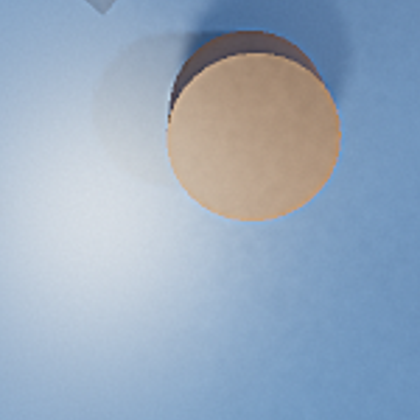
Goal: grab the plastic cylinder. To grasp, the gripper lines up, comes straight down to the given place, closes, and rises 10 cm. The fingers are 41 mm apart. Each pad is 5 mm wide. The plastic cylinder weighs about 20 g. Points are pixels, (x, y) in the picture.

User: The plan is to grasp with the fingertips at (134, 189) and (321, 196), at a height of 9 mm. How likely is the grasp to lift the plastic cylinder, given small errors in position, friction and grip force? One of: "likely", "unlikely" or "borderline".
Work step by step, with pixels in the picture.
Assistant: Way in: clear.
The fingers overlap it by 15 mm from their tips.
They only catch its edge, so the first finger pushes it aside.
Answer: unlikely
